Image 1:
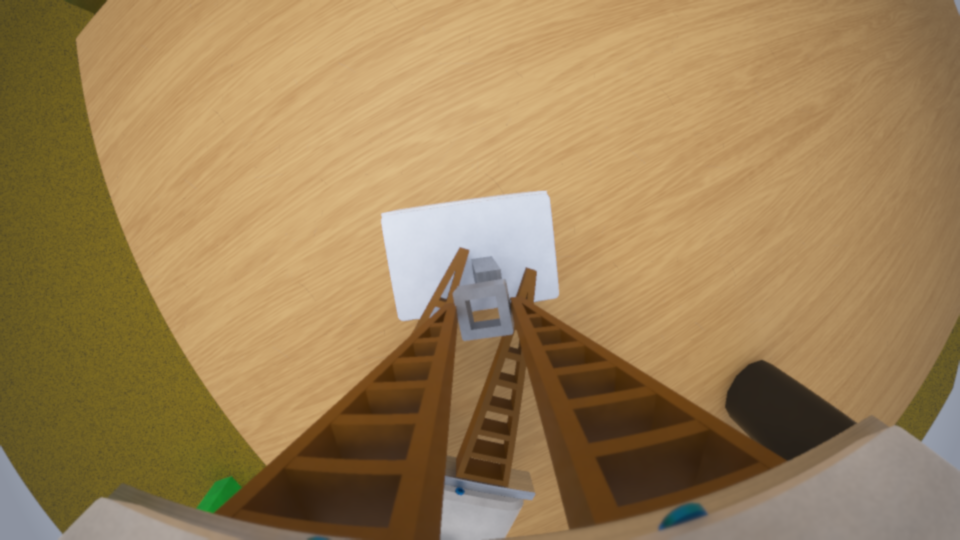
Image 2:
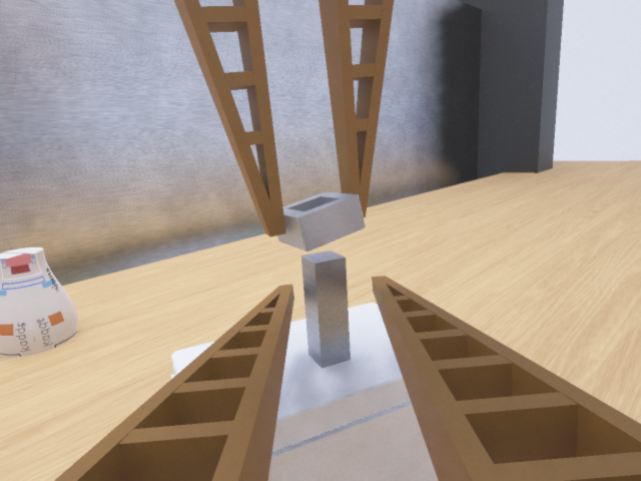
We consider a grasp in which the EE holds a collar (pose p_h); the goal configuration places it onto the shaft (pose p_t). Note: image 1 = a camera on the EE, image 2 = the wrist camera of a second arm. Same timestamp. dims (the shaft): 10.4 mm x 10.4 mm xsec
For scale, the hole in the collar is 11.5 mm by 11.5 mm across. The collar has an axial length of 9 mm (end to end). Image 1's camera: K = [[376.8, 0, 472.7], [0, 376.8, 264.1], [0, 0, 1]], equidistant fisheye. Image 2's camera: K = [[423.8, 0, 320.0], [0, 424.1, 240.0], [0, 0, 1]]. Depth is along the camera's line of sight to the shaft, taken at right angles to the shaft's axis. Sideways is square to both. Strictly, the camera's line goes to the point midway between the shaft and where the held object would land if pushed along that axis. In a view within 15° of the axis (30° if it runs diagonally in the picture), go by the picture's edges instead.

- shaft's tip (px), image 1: (489, 283)
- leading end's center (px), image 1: (485, 306)
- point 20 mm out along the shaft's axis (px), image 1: (495, 296)
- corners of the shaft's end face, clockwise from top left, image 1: (475, 272), (500, 269), (503, 293), (478, 297)
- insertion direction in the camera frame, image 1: [-0.06, -0.18, 0.98]
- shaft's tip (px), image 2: (323, 256)
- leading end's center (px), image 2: (321, 234)
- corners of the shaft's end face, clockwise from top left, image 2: (301, 255), (330, 250), (345, 257), (314, 263)
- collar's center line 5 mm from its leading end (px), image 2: (316, 218)
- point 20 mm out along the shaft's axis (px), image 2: (319, 192)
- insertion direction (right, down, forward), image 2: [0.06, 0.97, 0.24]
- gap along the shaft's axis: 9 mm
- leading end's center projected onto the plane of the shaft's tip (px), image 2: (322, 263)
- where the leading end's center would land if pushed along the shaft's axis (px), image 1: (483, 300)
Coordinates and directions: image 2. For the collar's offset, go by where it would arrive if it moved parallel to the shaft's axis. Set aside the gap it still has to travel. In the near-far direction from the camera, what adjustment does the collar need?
Move it farther from the camera.
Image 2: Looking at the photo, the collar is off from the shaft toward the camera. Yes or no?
Yes
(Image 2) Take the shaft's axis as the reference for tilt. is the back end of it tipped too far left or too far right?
left
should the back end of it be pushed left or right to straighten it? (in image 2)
right
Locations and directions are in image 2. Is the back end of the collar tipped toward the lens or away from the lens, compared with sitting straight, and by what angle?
Toward the lens, 3°
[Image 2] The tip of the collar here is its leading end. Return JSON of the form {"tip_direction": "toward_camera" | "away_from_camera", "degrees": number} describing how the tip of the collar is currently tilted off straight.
{"tip_direction": "away_from_camera", "degrees": 3}
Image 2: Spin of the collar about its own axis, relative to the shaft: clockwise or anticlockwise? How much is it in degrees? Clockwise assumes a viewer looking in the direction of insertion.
anticlockwise, 3 degrees
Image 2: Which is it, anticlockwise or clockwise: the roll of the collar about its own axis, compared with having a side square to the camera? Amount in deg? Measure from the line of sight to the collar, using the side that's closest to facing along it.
anticlockwise, 25 degrees
